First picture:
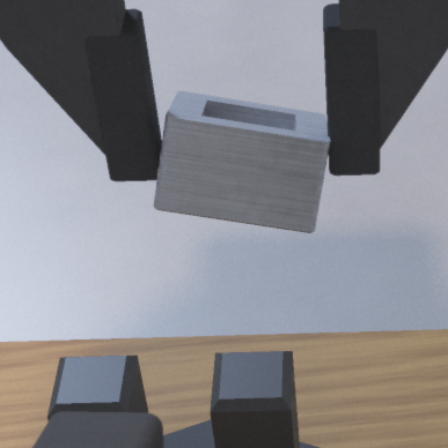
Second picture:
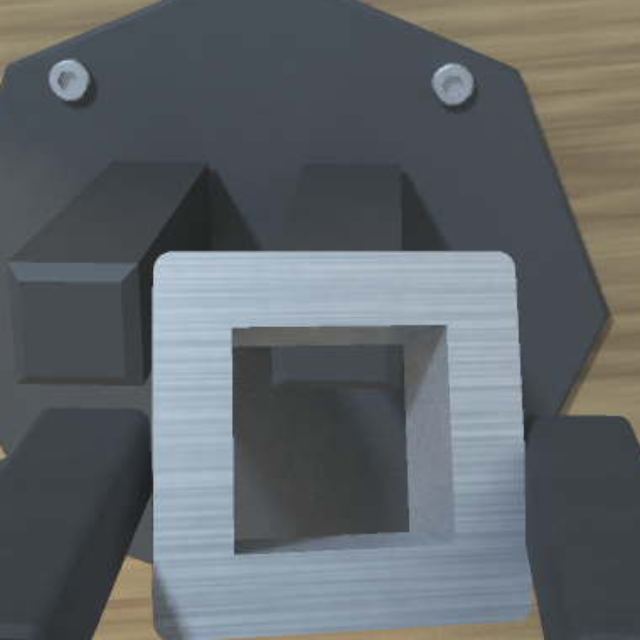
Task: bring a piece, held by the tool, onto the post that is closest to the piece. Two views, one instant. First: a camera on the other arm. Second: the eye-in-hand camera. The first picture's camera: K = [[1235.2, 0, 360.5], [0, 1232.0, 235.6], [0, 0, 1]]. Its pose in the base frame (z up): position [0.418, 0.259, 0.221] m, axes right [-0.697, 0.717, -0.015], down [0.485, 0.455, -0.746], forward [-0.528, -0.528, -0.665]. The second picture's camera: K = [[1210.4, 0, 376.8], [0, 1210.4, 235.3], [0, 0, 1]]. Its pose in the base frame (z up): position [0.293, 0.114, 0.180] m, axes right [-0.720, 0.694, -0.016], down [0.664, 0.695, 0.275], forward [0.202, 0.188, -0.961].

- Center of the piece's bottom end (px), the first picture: [237, 202]
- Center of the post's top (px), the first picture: [251, 374]
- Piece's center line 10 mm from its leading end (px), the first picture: [246, 141]
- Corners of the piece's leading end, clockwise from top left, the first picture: [167, 173], [311, 196], [314, 234], [152, 210]
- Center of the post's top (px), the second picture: [335, 333]
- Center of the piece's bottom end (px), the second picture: [314, 439]
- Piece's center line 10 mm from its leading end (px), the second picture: [333, 437]
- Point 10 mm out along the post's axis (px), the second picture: [330, 369]
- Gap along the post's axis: 0.0356 m
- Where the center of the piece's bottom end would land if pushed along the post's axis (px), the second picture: [336, 291]
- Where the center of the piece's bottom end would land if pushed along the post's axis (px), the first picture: [253, 354]
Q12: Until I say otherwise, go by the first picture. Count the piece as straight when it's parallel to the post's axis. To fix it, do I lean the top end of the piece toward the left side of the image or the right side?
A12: Left side
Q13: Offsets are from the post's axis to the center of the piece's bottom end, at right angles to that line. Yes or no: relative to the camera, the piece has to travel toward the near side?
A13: Yes
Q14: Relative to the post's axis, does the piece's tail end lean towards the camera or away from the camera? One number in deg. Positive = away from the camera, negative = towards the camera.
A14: 25
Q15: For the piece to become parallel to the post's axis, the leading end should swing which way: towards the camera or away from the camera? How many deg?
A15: Away, 25°
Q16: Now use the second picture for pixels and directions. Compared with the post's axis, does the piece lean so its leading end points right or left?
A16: Left
